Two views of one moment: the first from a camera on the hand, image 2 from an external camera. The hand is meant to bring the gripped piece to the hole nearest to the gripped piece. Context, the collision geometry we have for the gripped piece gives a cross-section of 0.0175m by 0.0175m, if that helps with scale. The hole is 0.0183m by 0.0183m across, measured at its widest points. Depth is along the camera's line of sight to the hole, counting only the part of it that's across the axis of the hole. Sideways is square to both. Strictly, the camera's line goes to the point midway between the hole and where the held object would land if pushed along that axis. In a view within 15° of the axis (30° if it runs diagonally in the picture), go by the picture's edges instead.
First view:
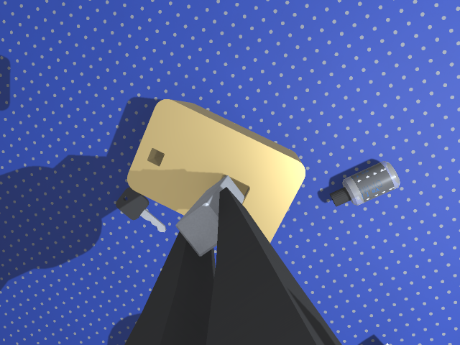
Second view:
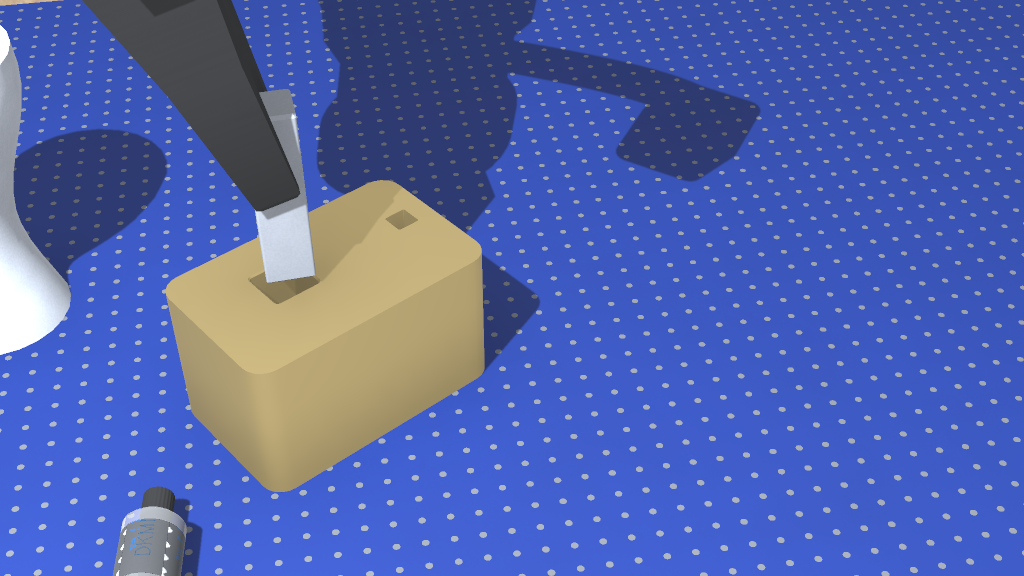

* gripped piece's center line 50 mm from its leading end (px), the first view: [210, 217]
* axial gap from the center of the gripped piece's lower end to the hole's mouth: 4.7 mm
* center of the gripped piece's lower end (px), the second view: [289, 266]
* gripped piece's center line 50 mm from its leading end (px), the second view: [272, 151]
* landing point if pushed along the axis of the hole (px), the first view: [226, 192]
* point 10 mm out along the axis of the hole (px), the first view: [228, 197]
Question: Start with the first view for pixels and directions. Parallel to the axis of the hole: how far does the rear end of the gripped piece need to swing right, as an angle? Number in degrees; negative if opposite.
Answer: 0.0
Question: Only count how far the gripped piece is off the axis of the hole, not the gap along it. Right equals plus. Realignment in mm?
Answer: 2.8 mm
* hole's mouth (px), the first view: [230, 193]
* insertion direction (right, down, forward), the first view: [0.13, -0.17, 0.98]
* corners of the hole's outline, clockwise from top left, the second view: [248, 278], [290, 256], [319, 281], [277, 303]
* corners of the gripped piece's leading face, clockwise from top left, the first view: [208, 191], [227, 176], [243, 196], [223, 210]
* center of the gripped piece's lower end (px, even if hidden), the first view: [225, 193]
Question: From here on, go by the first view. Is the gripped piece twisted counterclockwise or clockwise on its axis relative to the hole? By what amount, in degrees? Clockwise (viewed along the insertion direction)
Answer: clockwise, 27.2 degrees
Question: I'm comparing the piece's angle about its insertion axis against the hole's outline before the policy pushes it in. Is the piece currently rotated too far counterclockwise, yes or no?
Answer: No.
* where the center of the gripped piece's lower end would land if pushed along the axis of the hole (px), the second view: [290, 276]
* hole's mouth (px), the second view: [284, 279]
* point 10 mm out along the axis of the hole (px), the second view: [280, 258]
